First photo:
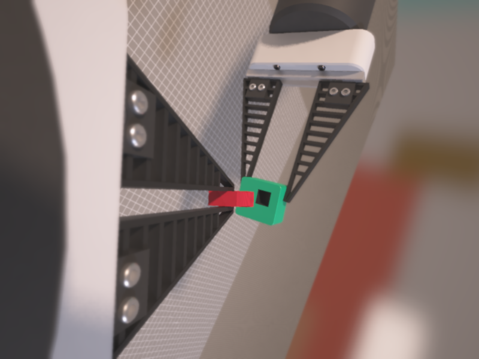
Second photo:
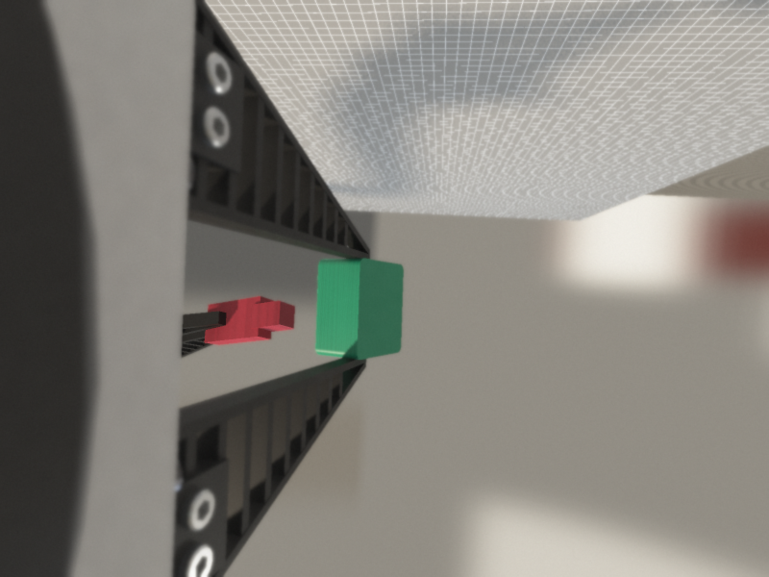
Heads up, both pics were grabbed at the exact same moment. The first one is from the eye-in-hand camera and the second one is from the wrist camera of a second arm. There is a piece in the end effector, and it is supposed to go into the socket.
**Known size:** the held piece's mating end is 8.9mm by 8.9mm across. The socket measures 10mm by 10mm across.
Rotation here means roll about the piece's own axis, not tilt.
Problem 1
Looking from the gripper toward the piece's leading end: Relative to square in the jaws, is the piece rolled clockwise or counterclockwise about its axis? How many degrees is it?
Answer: 0.1° counterclockwise
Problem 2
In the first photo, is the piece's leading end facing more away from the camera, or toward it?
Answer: Away
